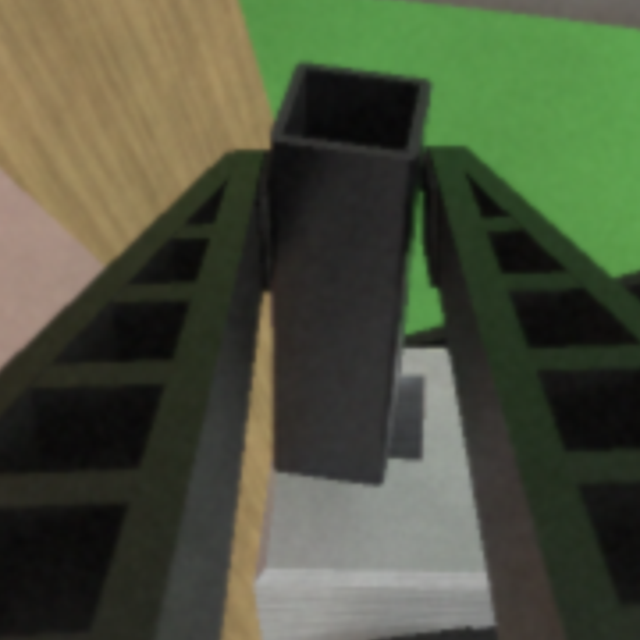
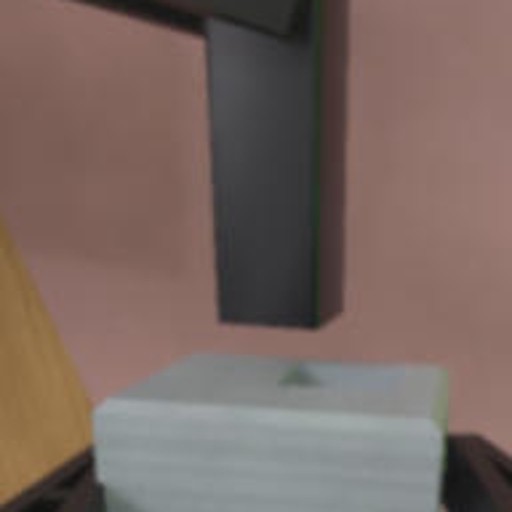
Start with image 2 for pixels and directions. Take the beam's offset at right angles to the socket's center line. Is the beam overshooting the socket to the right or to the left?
left
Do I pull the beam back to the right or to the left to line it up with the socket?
right
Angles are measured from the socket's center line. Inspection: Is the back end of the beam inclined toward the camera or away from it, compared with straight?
The back end is inclined 4° toward the camera.
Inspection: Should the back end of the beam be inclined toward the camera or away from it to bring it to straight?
The back end should be inclined 4° away from the camera.
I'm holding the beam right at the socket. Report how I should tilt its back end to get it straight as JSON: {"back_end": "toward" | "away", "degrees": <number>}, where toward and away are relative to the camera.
{"back_end": "away", "degrees": 4}
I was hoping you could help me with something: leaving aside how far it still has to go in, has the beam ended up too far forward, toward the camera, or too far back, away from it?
back
